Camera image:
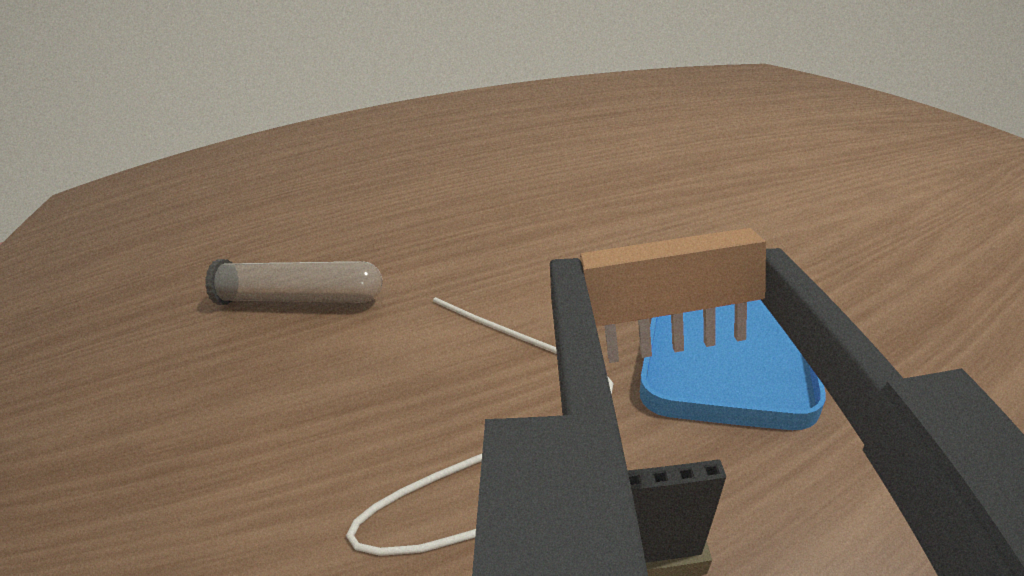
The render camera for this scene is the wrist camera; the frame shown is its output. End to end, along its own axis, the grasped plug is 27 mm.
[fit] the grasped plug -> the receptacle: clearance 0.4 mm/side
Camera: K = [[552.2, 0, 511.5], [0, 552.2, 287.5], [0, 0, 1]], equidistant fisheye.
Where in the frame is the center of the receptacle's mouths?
[660, 476]
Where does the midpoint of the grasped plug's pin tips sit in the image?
[678, 349]
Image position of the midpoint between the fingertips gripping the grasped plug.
[669, 272]
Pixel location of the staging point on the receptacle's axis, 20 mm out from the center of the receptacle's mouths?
[668, 428]
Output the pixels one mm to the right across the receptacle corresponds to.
3.4
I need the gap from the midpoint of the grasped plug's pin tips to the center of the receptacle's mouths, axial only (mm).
45.4 mm
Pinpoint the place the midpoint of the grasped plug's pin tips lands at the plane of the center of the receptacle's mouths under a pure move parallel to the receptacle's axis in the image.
[660, 472]
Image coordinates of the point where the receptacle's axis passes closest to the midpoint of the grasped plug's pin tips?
[678, 352]
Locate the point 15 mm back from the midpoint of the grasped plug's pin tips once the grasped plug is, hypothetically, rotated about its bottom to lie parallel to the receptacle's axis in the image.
[684, 295]
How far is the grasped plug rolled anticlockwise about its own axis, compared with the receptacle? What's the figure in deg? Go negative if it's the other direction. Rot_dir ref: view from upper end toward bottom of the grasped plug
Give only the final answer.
-1.4
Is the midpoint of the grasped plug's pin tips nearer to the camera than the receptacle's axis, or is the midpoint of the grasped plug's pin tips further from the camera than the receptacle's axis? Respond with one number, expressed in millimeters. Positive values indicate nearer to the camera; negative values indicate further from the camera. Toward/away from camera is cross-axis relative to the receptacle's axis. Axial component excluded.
-1.4
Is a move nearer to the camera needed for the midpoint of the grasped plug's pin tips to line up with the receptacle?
yes
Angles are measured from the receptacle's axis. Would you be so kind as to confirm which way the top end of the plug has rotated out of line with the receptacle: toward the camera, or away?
Away
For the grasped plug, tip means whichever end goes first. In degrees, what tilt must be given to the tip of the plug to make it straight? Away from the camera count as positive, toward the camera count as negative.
+3.3°
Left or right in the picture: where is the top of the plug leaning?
Left
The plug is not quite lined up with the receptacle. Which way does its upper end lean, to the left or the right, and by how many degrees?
To the left, 7.7°
